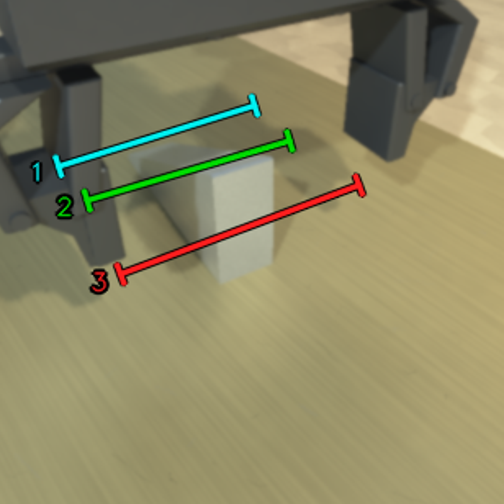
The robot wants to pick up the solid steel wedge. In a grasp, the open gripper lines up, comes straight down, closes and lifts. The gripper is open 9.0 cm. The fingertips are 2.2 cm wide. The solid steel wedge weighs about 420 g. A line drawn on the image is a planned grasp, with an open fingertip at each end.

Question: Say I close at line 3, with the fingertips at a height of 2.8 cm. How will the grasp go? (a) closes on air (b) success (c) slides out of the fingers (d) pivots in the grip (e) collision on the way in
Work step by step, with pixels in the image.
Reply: Open fingertips: [120, 274] and [359, 185]
Way in: clear.
The fingers overlap it by 1.9 cm from their tips.
Width at the pads: 2.1 cm
Once gripped, the pads press on it head-on.
Weight: about 420 g
Center of mass: [204, 192], 3.3 cm horizontally from the middle of where it's gripped
The pads can hold that.
Answer: b
